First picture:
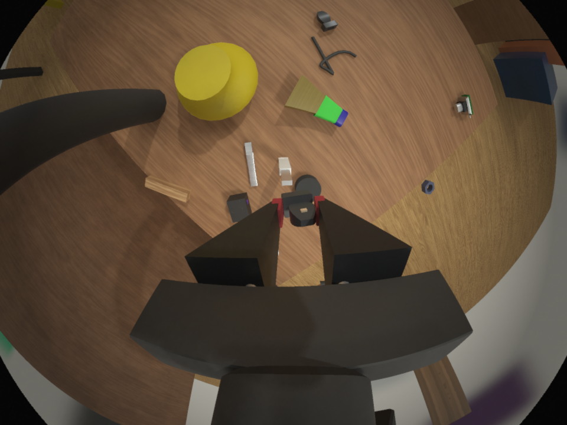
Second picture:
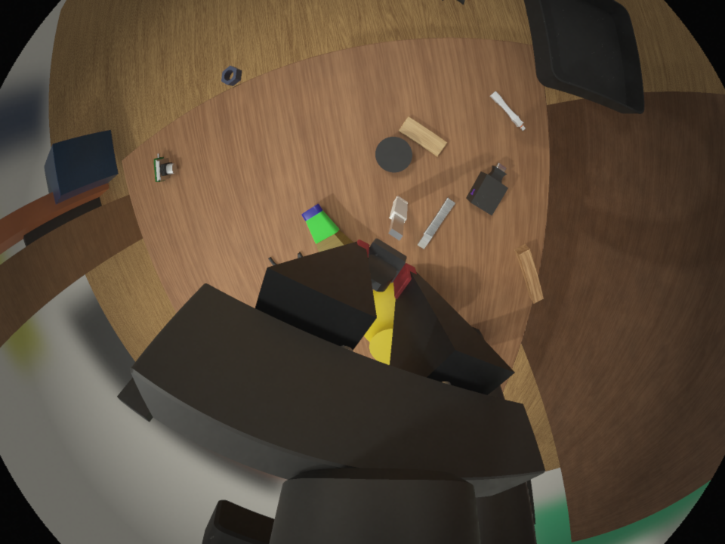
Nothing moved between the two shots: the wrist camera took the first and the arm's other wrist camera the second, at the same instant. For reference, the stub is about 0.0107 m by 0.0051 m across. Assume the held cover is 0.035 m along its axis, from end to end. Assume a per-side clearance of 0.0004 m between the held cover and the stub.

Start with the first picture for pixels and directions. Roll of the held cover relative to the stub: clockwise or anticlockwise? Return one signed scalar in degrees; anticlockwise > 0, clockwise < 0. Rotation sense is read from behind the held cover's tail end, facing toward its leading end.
4
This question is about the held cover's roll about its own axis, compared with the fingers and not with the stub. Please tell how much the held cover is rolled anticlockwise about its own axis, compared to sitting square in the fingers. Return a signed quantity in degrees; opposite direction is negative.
0
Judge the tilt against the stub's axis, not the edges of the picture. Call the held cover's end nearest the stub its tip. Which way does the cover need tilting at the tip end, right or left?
Right
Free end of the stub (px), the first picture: (287, 183)
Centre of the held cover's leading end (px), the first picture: (295, 201)
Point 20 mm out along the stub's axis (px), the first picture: (288, 189)
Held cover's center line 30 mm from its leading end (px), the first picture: (305, 219)
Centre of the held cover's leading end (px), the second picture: (385, 257)
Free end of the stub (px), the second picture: (395, 234)
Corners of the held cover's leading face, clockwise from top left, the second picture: (376, 237), (407, 256), (393, 277), (363, 258)
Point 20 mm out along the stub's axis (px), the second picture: (394, 244)
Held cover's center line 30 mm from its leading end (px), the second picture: (374, 279)
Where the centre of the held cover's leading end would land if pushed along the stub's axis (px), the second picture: (390, 231)
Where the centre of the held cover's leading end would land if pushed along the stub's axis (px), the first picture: (291, 182)
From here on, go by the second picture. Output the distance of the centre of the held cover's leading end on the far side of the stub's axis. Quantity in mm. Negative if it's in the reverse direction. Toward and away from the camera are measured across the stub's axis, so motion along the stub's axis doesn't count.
-2
